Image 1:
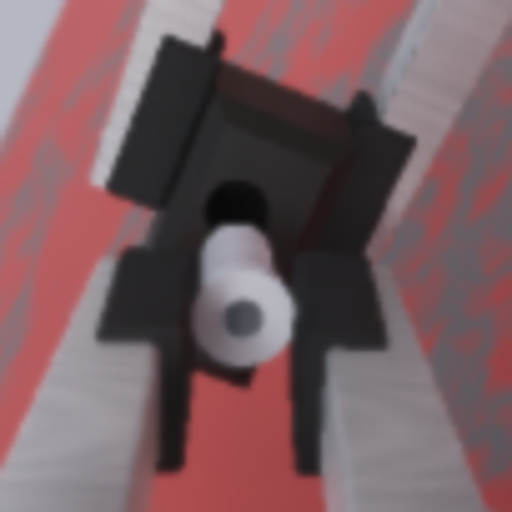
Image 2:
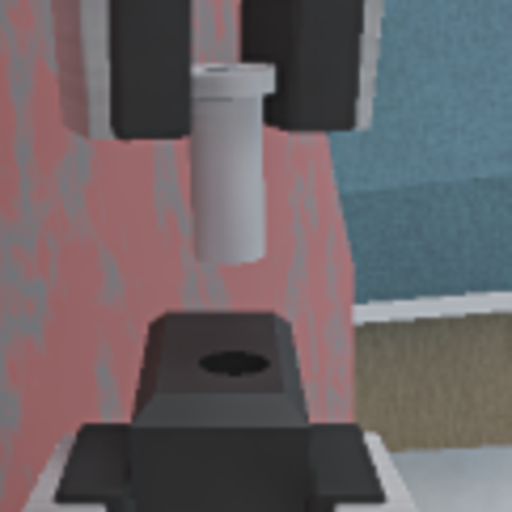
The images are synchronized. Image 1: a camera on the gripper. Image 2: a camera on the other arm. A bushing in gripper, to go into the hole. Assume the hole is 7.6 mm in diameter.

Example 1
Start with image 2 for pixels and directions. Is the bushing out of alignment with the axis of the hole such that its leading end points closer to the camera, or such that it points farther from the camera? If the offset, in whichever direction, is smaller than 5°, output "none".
none

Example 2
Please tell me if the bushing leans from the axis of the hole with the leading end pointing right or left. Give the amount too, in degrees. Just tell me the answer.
Right, 2°

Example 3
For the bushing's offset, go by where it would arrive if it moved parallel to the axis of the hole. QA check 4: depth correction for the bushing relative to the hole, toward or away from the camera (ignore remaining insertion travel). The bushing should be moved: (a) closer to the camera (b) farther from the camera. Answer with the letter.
a

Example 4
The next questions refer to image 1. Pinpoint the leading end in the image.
(236, 256)

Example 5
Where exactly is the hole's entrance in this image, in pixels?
(236, 211)

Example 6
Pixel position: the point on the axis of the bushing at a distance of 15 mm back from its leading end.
(242, 308)

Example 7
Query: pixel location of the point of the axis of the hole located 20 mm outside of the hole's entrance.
(236, 271)

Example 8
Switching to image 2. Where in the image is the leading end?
(229, 254)

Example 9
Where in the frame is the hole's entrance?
(234, 363)

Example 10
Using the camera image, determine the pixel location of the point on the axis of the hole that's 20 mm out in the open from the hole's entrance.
(235, 167)

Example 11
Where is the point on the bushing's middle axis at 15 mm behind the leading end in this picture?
(224, 99)

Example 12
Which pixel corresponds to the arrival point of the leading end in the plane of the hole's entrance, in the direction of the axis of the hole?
(228, 358)

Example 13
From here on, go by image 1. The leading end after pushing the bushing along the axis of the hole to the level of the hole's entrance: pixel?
(236, 224)
